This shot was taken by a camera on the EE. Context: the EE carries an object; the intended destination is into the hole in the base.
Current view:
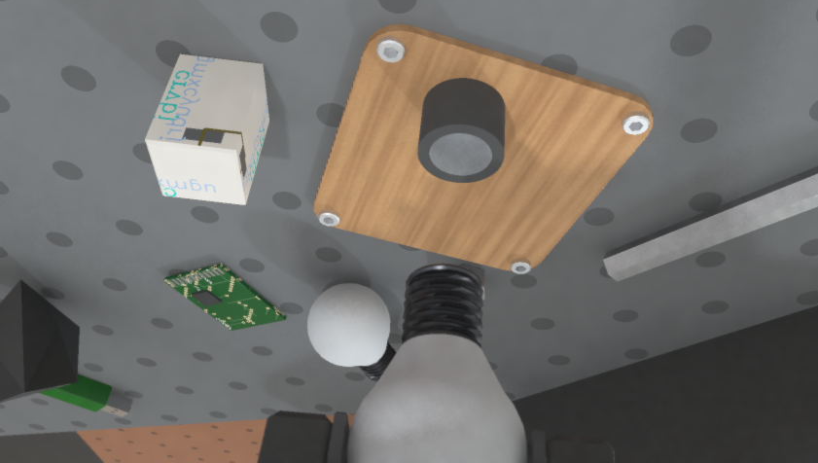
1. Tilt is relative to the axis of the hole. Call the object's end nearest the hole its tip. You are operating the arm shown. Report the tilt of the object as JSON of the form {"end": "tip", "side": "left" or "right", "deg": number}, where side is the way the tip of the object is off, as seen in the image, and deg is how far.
{"end": "tip", "side": "left", "deg": 1.6}
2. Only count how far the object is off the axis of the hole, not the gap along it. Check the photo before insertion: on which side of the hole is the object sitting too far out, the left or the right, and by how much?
The left, 1.4 mm
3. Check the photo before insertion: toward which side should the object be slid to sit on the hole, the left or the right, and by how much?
The right, 1.4 mm
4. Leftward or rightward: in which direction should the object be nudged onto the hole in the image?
Rightward
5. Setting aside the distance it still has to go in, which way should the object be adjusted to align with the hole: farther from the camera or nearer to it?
Farther
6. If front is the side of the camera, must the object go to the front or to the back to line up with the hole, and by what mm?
To the back, 15.5 mm.
